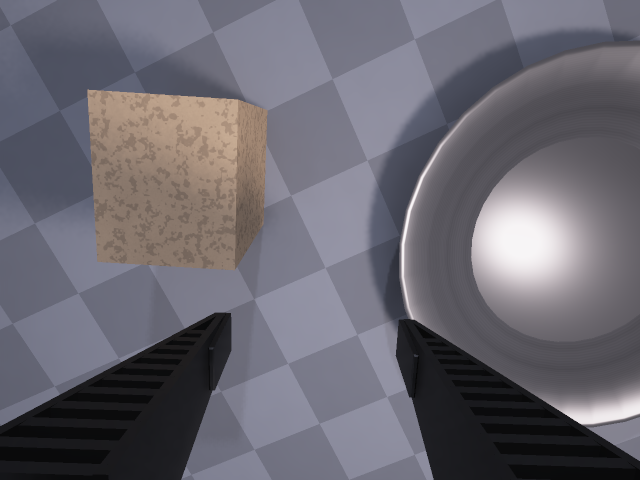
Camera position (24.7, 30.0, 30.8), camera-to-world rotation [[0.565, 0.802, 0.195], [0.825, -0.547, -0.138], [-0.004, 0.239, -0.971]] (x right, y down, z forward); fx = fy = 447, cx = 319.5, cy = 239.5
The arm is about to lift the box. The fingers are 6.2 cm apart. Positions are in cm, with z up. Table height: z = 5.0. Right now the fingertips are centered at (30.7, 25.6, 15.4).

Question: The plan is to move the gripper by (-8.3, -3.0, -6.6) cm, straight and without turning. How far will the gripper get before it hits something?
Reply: About 2.8 cm

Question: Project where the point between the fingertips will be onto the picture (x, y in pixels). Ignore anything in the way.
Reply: (170, 178)

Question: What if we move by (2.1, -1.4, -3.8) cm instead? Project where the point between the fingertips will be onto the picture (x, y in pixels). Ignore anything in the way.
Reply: (316, 347)

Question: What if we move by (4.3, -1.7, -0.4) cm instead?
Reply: (341, 433)

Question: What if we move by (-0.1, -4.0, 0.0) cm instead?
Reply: (227, 385)
